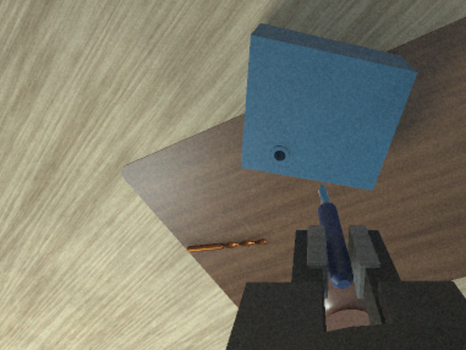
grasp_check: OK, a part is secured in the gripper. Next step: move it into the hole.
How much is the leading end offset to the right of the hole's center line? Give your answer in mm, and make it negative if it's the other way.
22.6
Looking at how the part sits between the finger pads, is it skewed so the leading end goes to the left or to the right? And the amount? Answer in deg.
5° left
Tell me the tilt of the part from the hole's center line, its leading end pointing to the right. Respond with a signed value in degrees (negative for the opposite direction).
-5
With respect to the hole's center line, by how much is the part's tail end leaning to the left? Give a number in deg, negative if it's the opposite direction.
-5
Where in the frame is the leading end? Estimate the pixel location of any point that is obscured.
[321, 183]
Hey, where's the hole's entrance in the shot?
[279, 155]
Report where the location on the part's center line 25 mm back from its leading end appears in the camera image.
[328, 214]
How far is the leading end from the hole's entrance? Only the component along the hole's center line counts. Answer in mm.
29.7 mm
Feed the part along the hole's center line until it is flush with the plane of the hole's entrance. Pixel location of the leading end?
[319, 156]
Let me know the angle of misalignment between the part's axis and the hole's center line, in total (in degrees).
5
